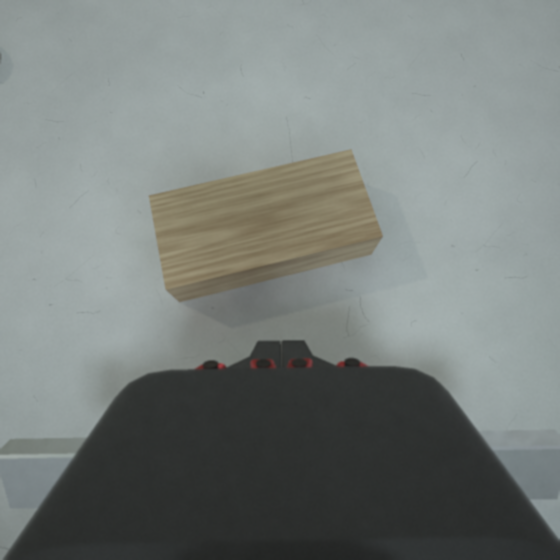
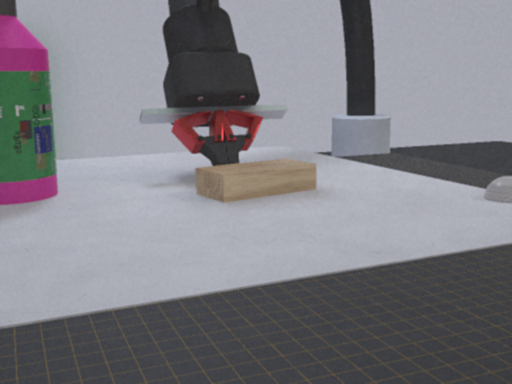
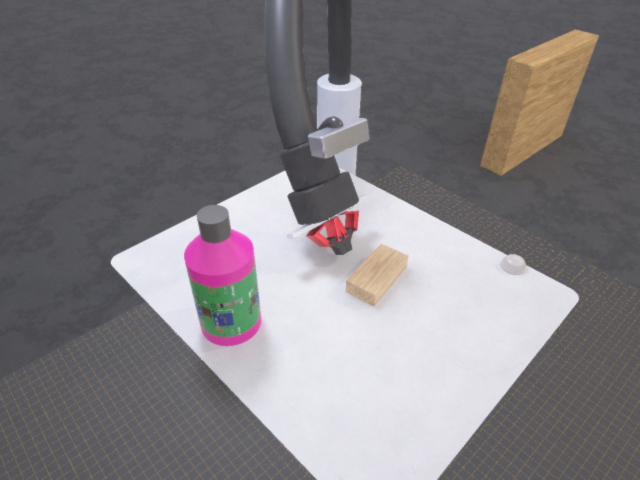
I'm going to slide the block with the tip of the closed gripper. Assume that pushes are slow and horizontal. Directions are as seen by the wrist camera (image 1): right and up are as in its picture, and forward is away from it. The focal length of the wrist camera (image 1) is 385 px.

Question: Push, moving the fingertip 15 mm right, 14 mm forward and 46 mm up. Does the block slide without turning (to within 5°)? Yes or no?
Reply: No
